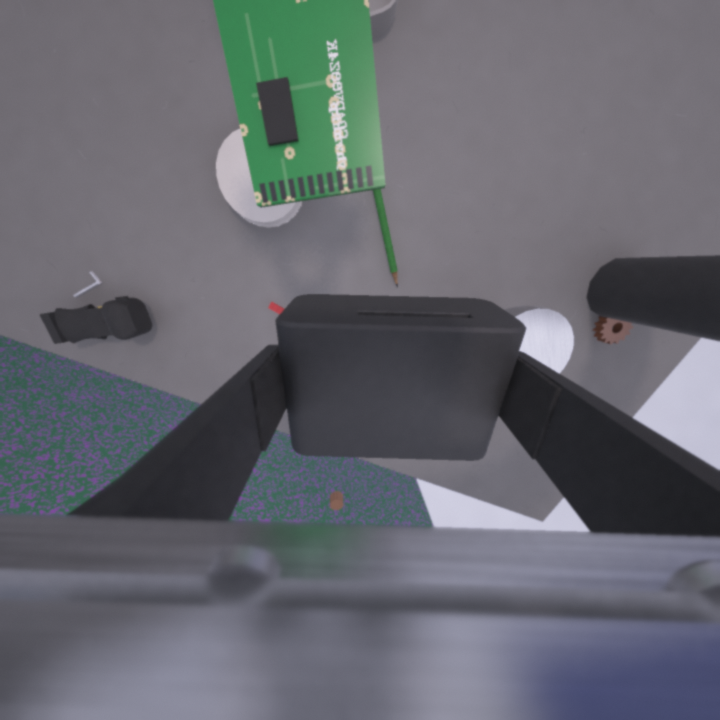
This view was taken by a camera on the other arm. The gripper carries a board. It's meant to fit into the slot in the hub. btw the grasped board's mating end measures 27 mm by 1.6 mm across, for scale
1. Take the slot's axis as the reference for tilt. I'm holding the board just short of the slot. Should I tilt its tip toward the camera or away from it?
Away from the camera.

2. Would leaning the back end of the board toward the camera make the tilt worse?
No

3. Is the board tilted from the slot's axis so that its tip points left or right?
Right

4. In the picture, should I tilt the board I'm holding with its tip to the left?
Yes

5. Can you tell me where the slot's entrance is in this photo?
(414,314)

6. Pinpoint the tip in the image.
(320,197)

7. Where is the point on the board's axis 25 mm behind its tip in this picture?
(297,44)

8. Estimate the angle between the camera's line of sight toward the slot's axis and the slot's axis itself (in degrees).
72 degrees

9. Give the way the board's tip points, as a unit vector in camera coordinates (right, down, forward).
[0.13, 0.95, 0.28]

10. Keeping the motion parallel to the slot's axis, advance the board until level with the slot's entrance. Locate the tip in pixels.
(325,312)
